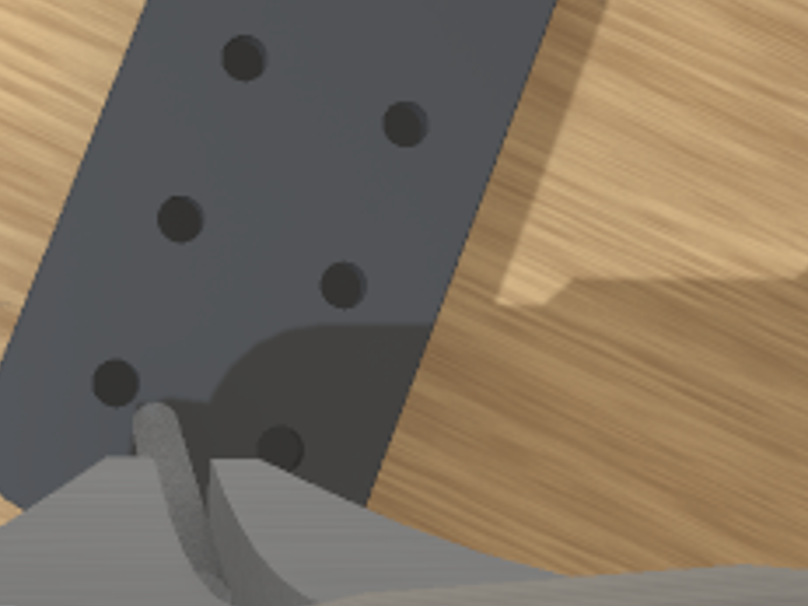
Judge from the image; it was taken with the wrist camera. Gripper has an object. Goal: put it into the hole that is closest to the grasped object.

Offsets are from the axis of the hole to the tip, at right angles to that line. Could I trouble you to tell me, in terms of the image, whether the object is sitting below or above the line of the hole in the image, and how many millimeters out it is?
Below, 4.6 mm
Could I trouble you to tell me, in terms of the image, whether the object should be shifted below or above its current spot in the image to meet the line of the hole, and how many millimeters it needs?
Above, 4.6 mm
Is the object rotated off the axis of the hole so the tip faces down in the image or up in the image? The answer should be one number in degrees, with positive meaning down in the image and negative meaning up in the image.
-14
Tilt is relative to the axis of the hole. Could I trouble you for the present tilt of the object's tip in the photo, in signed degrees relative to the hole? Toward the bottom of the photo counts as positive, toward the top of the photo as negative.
-14°
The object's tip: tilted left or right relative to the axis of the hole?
right
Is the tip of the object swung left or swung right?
It's swung right.
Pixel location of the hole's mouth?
[116, 383]
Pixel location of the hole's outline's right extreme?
[140, 383]
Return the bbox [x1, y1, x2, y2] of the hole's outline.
[92, 359, 140, 407]
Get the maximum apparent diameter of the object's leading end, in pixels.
45 px
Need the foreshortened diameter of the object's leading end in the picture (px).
44 px
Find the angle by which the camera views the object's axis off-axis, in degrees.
15°
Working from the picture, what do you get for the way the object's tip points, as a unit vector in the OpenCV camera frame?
[0.00, -0.18, 0.98]
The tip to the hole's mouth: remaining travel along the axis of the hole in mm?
Unclear when looking along the axis: about 0 to 15 mm. A look from the side would help.
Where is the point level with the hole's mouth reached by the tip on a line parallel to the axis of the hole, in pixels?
[152, 424]
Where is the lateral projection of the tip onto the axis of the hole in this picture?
[118, 382]
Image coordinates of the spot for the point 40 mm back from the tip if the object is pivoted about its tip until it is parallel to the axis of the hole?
[211, 430]
